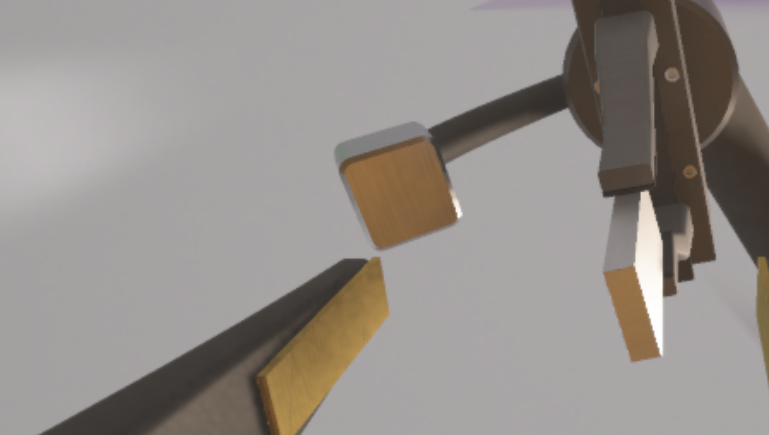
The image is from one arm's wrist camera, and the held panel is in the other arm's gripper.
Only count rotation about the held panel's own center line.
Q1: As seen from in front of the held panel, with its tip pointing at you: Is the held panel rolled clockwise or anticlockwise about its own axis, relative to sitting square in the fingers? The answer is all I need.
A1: anticlockwise

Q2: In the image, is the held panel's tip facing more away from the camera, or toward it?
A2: toward

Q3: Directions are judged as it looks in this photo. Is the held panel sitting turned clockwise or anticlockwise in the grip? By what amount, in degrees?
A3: anticlockwise, 3°
